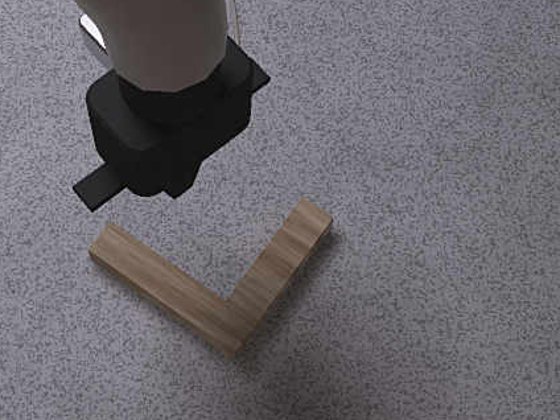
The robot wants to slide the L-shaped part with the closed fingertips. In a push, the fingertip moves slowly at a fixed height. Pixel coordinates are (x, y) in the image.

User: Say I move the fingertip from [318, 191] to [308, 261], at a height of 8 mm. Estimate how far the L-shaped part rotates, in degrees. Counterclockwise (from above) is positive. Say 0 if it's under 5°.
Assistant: -20

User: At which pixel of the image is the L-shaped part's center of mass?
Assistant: [218, 278]

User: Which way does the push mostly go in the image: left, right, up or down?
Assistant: down
